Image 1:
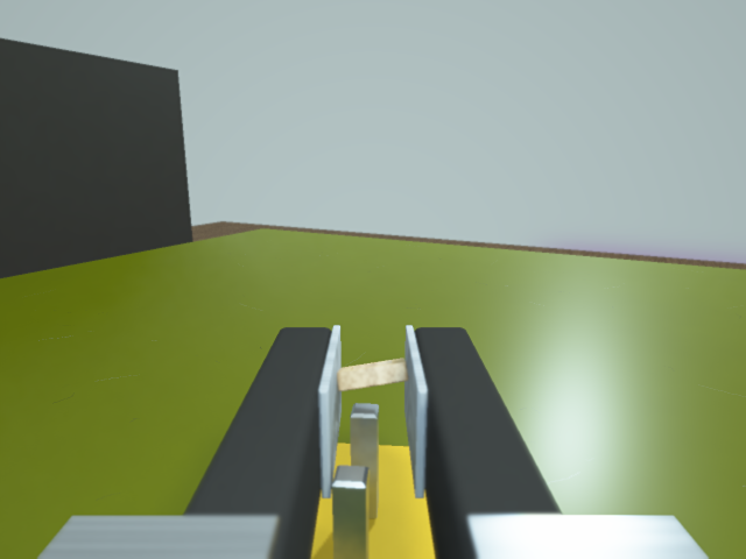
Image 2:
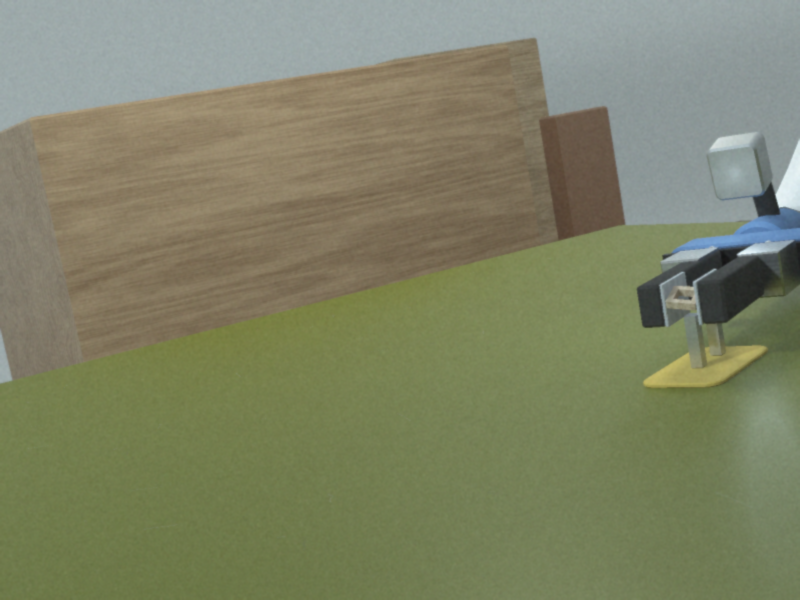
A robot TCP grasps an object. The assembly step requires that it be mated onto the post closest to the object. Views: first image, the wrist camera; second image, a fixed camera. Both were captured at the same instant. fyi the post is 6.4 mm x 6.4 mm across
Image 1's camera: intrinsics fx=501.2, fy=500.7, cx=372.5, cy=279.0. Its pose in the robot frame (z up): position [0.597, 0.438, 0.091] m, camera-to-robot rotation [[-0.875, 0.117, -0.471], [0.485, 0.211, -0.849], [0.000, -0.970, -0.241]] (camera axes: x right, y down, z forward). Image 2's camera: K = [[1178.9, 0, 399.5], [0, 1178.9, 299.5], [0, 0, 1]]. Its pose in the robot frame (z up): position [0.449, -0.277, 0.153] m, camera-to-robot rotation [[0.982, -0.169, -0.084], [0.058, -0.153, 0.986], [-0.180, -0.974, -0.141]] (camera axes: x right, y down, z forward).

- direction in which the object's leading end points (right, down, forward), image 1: [0.16, 0.98, -0.10]
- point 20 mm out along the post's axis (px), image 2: (685, 276)
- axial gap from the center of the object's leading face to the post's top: 6.9 mm
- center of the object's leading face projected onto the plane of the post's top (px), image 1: (374, 408)
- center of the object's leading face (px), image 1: (374, 382)
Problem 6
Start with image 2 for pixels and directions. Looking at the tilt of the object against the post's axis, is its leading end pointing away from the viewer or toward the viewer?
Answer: away
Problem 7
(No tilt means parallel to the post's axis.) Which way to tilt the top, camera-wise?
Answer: Away from the camera.
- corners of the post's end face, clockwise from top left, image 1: (355, 403), (376, 404), (374, 414), (353, 413)
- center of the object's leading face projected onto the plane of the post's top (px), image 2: (687, 314)
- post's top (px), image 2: (691, 314)
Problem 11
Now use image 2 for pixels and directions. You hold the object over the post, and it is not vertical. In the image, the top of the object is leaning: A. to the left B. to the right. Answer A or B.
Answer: B
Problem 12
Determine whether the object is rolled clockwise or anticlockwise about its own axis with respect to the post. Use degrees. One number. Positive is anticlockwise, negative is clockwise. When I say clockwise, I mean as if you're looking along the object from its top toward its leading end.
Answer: +5
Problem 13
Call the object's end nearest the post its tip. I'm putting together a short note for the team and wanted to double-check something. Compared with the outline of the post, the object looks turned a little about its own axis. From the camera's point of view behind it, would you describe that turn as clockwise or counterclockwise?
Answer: Counterclockwise
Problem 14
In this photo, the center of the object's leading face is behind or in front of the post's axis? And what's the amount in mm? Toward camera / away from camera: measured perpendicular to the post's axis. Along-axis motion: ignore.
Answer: behind, 0.9 mm
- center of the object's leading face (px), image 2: (685, 301)
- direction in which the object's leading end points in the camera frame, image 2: [0.21, 0.84, 0.49]
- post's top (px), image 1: (364, 408)
